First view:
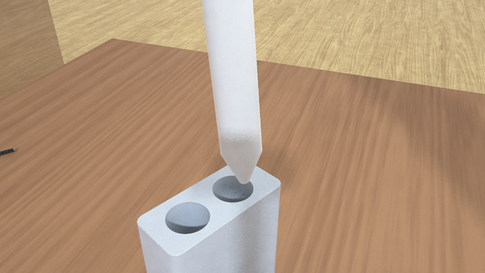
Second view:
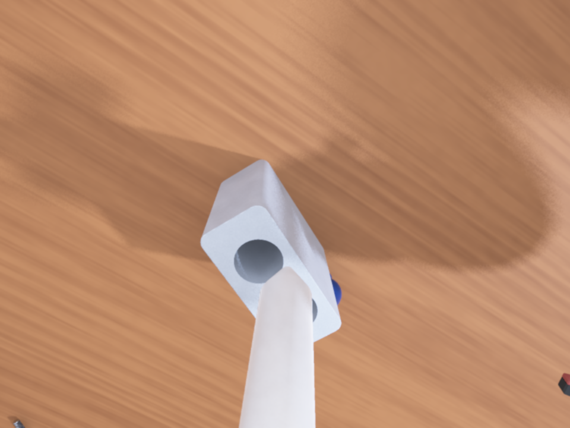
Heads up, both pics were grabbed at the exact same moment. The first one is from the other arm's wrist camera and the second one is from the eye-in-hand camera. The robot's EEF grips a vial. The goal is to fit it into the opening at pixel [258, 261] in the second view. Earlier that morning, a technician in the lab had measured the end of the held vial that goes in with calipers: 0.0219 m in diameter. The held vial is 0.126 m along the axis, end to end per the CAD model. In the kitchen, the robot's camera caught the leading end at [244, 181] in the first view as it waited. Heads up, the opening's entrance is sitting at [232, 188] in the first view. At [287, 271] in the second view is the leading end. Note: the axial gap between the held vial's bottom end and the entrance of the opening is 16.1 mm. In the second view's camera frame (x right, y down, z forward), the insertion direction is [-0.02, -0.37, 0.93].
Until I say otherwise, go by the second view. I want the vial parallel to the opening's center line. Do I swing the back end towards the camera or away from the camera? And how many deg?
towards, 4 degrees

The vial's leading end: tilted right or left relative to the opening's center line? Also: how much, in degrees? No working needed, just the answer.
right, 4 degrees

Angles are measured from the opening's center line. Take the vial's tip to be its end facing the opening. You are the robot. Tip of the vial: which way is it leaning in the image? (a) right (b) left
a

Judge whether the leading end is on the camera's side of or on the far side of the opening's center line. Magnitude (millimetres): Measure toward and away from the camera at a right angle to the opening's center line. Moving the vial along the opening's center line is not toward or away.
camera's side, 3.7 mm

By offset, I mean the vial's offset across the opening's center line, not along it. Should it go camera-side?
No.
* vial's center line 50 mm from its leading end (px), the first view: [236, 98]
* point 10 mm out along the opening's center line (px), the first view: [232, 175]
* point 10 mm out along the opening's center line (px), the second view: [258, 271]
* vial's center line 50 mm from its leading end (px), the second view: [282, 348]
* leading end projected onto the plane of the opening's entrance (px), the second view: [286, 255]
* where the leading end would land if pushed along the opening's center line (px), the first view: [244, 202]

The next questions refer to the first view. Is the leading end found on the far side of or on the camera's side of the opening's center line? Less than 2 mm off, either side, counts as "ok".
camera's side

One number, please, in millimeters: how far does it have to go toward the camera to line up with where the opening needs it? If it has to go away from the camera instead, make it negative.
-12.6 mm

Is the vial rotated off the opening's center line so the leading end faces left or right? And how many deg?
right, 4 degrees
